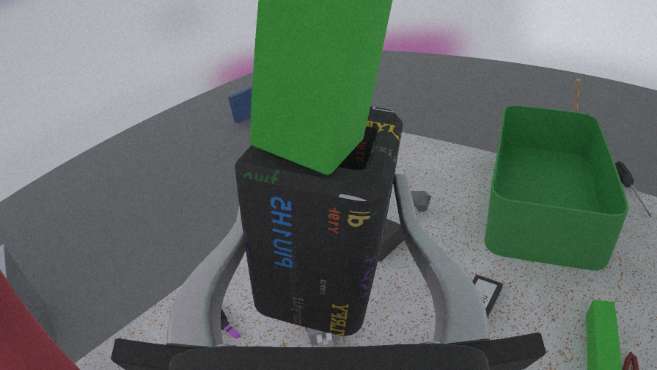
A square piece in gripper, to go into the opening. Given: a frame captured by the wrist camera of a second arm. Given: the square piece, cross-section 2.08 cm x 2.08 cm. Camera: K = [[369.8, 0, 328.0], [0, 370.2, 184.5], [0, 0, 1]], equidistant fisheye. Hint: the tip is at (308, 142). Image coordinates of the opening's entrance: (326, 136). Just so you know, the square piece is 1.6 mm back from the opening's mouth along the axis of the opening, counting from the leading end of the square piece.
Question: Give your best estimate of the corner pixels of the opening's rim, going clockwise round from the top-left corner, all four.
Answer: (298, 112), (379, 125), (364, 169), (265, 151)

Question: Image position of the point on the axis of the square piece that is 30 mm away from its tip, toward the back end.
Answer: (326, 17)

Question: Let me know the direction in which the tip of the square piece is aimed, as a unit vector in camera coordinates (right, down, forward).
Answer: [-0.14, 0.80, 0.59]

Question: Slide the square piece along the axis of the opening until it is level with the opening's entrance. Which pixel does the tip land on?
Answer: (308, 148)

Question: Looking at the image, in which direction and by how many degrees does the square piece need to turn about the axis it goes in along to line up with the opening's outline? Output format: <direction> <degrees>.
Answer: counterclockwise 11

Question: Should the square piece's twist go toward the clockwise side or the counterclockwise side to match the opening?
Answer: counterclockwise

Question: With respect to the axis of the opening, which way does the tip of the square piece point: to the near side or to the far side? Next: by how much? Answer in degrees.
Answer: Far side, 1°

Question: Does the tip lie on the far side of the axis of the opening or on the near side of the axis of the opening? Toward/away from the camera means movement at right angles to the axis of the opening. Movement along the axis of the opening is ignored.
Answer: Near side

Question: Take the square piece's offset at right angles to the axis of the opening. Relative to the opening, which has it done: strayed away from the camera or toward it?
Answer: toward

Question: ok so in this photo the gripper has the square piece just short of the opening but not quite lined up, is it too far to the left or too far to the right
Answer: too far to the left

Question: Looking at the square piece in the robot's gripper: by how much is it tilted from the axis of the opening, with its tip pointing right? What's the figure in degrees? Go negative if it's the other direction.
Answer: -6
